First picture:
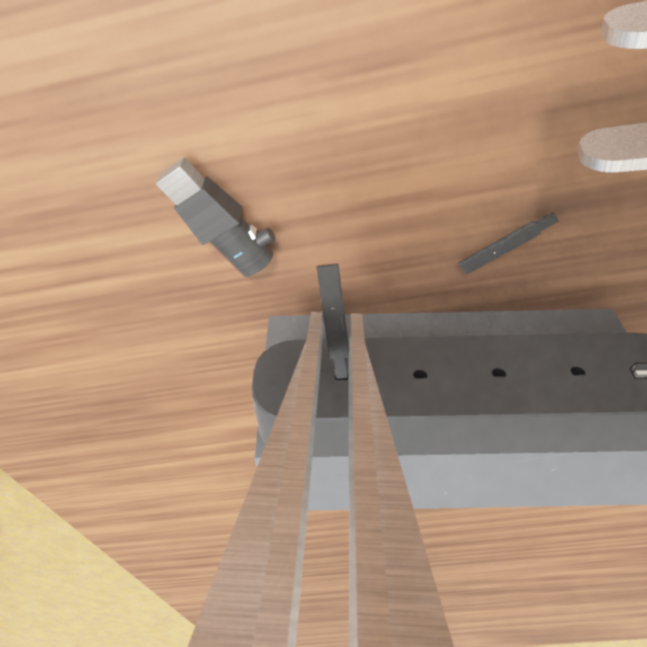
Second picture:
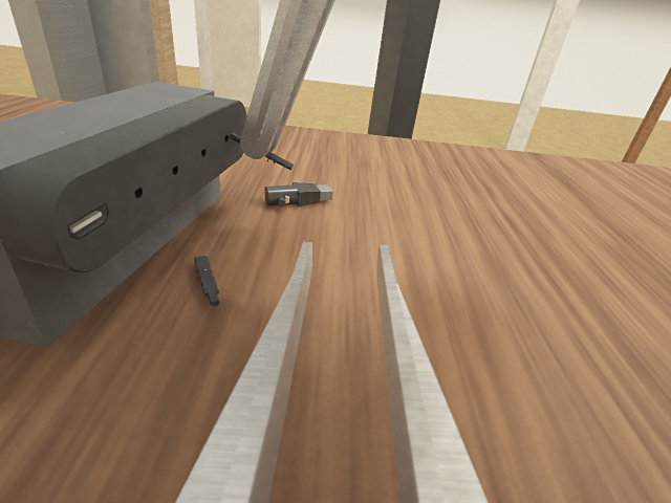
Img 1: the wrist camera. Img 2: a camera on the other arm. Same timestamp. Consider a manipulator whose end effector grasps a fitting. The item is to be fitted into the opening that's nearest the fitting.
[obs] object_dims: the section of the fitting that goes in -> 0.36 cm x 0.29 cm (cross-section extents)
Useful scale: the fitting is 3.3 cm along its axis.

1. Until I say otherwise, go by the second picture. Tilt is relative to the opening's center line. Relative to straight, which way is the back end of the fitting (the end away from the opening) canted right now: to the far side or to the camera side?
Far side
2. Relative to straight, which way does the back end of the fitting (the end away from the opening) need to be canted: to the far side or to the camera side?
Camera side
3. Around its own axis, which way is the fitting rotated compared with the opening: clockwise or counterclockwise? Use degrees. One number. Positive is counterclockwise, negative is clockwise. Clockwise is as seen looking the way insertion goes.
-3
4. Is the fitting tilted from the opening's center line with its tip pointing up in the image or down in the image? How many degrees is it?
19 deg up
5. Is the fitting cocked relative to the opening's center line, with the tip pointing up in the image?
Yes
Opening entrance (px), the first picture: (341, 376)
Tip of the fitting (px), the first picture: (342, 376)
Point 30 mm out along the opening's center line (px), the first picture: (341, 299)
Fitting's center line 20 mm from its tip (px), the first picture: (333, 311)
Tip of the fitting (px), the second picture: (231, 134)
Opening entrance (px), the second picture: (226, 138)
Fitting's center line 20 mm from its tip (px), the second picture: (268, 154)
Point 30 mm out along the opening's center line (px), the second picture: (285, 148)
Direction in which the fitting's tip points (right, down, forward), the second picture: [-0.88, -0.44, -0.18]
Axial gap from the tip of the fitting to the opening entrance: 2.5 mm
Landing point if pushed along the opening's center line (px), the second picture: (226, 133)
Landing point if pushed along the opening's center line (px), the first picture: (342, 382)
